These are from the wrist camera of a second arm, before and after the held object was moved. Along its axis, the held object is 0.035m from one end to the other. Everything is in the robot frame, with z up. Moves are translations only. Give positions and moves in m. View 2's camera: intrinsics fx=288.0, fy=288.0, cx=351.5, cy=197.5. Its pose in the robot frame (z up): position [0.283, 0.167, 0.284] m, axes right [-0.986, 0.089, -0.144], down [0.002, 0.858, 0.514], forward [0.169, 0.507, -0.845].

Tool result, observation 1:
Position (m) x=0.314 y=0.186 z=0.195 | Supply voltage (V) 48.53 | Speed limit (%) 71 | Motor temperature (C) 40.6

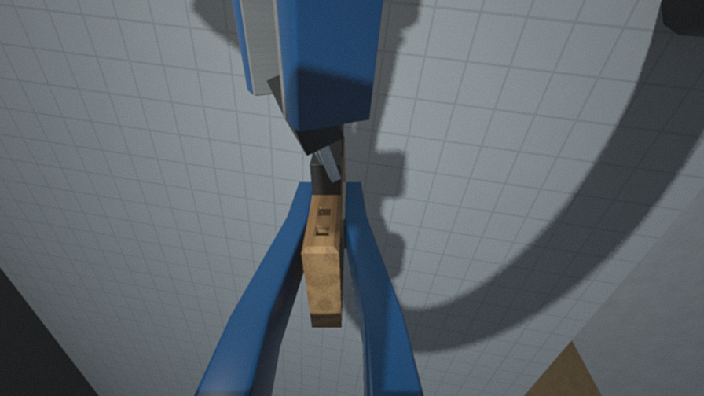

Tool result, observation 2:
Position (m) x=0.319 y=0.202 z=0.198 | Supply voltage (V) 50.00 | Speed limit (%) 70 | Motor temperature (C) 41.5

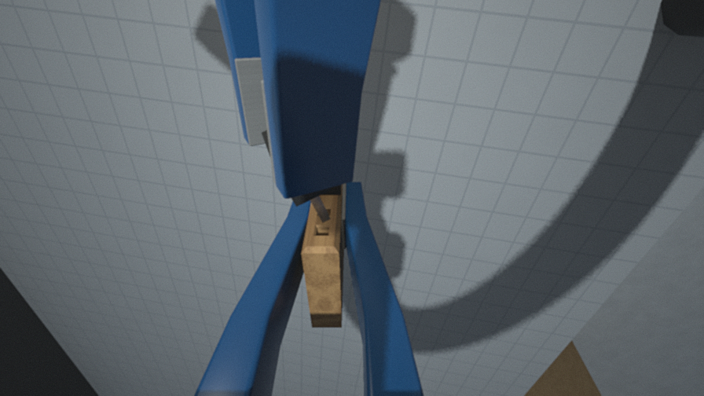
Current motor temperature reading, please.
41.5 C
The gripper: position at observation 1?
x=0.314 y=0.186 z=0.195
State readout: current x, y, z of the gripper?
x=0.319 y=0.202 z=0.198
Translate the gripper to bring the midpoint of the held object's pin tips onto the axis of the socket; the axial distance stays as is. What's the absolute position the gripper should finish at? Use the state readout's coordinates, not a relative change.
x=0.317 y=0.203 z=0.203
